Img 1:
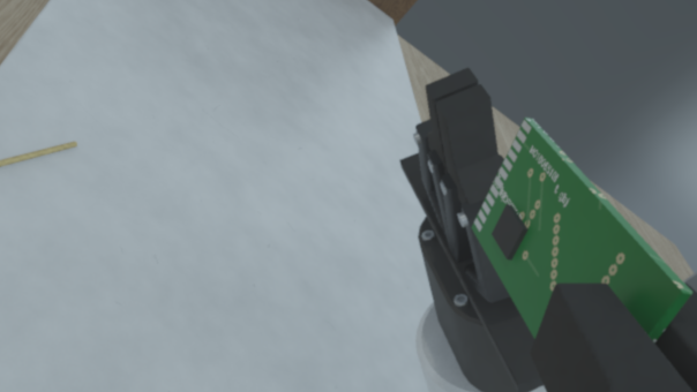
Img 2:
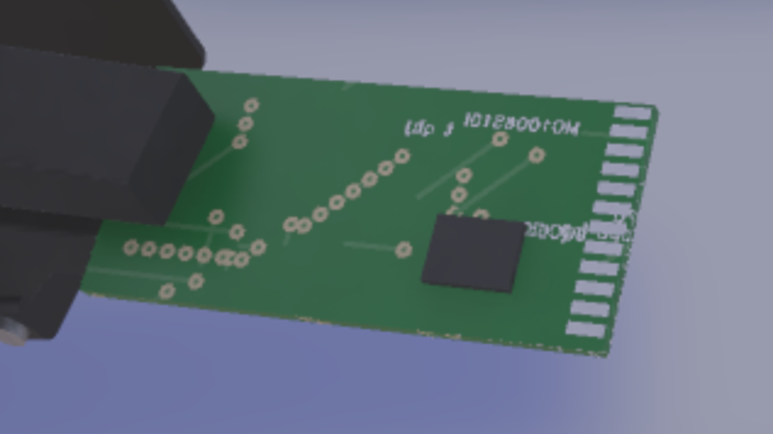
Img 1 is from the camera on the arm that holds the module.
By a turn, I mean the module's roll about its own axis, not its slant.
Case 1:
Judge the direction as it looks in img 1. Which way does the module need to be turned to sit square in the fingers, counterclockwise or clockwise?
Counterclockwise
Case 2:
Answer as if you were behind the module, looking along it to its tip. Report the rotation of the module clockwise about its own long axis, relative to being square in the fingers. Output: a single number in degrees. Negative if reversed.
+10
